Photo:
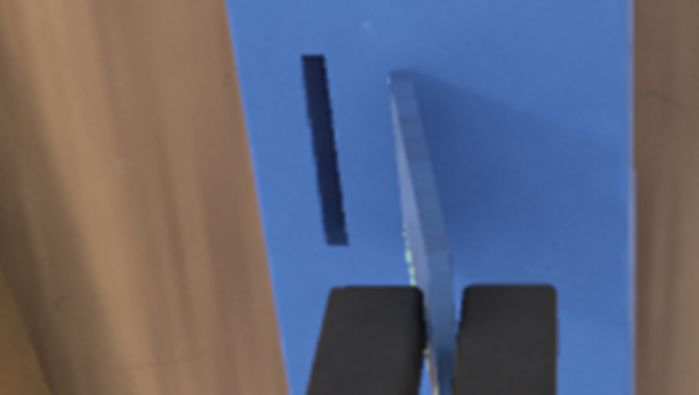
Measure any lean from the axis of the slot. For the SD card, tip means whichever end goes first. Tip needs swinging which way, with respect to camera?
Toward the camera.

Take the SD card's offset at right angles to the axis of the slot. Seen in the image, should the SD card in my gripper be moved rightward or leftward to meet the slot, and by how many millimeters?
Leftward, 8.6 mm

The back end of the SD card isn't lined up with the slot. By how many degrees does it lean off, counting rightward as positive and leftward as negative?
+14°
